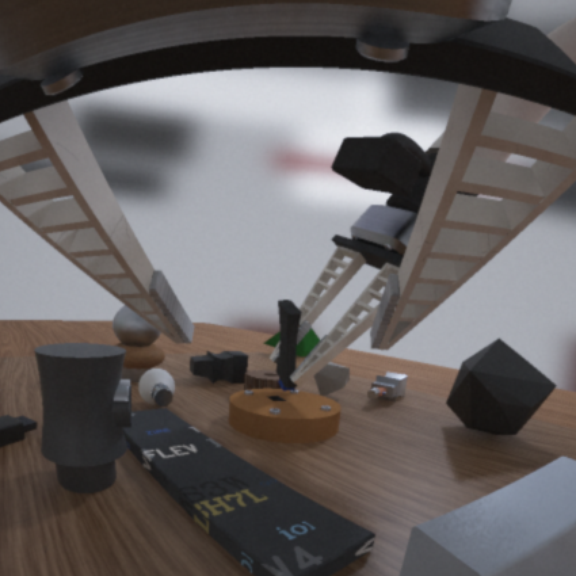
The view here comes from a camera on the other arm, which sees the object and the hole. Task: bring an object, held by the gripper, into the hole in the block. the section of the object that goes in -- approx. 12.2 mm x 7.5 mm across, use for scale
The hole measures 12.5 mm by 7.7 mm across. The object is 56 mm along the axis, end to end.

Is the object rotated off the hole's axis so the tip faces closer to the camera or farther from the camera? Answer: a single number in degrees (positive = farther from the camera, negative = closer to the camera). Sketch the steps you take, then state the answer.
If it were straight, the object would be seen about 78° from end-on
It's seen about 58° from end-on
Its top leans 78 - 58 = 20° closer to the camera, so its tip points farther from the camera
So: +20
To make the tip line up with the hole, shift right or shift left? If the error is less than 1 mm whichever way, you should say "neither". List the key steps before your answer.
Tip at [286, 386], hole at [275, 398]
Gap along the axis ≈ 3.8 mm
Pushed straight in, it lands at [285, 392]
Its miss has a component of 9.2 px right
Scale that way ≈ 1.57 px/mm
Offset = 9.2 / 1.57 = 5.9 mm
So: Left
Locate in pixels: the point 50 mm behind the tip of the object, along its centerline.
[288, 315]
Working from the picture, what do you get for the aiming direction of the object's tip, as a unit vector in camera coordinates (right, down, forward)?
[-0.07, 0.89, 0.45]
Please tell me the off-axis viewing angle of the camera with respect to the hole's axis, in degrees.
76°
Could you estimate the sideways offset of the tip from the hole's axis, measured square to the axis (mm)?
20.2 mm
